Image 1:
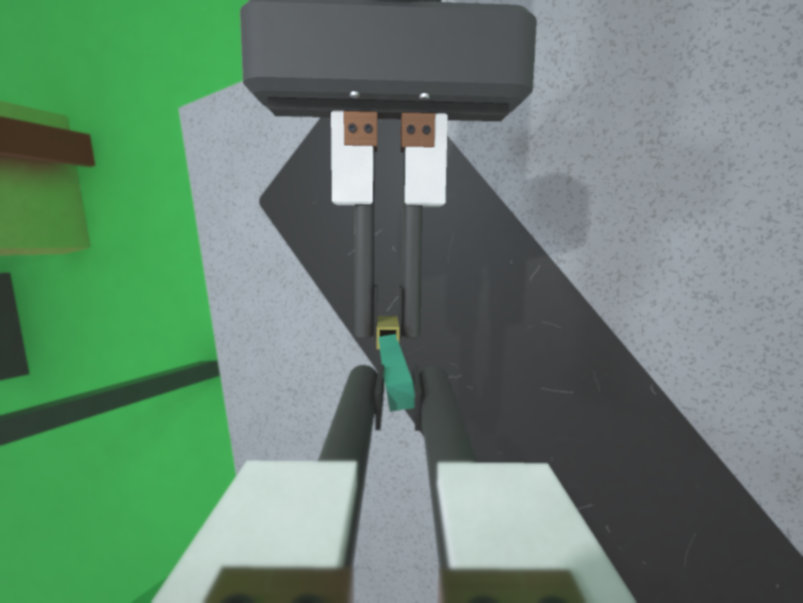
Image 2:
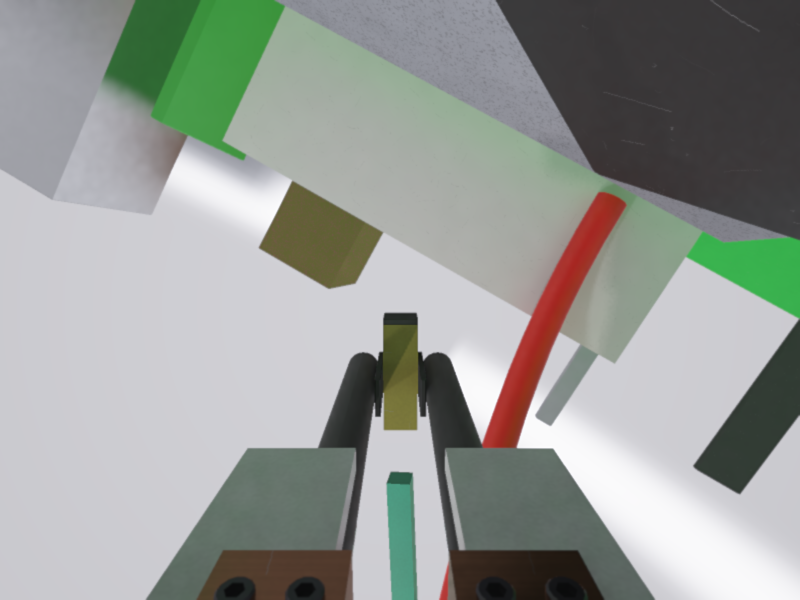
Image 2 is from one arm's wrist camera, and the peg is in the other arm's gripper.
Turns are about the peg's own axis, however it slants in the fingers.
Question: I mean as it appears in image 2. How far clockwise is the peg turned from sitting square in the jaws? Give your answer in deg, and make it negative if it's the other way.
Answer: 9.4
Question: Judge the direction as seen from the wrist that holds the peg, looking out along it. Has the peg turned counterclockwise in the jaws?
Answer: yes
